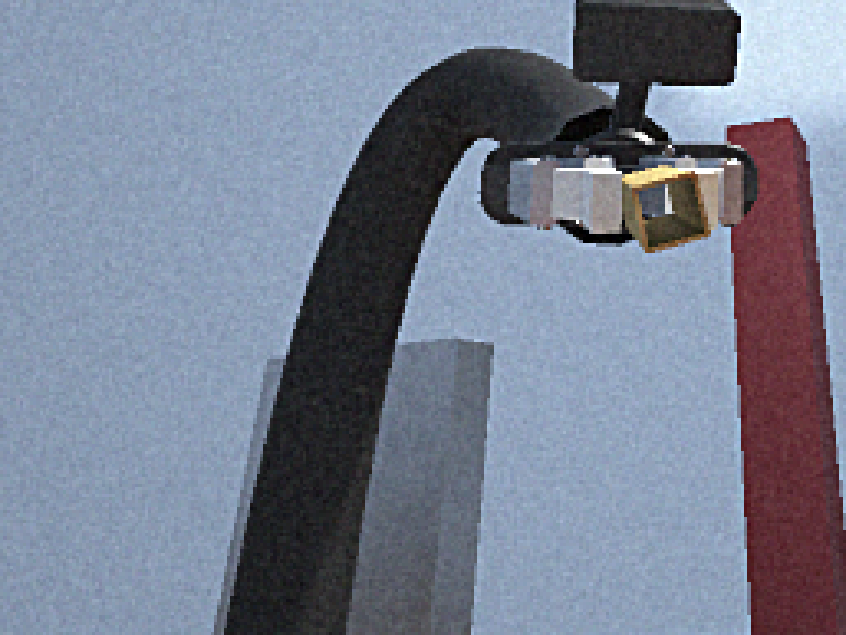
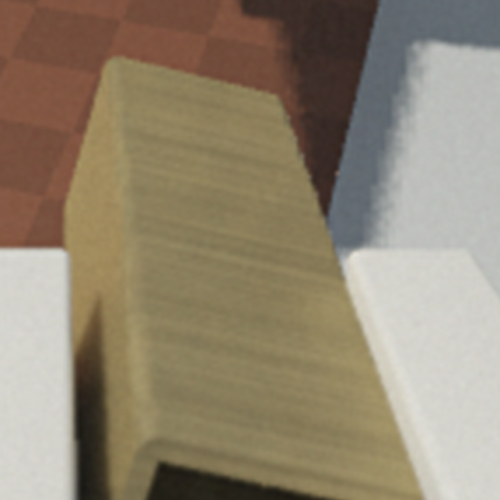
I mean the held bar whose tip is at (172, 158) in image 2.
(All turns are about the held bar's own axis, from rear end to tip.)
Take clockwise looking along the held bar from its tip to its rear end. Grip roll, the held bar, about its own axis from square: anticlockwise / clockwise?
anticlockwise
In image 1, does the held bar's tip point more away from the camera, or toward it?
toward
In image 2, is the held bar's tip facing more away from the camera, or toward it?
away
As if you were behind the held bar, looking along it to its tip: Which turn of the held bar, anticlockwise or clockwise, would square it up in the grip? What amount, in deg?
14° anticlockwise
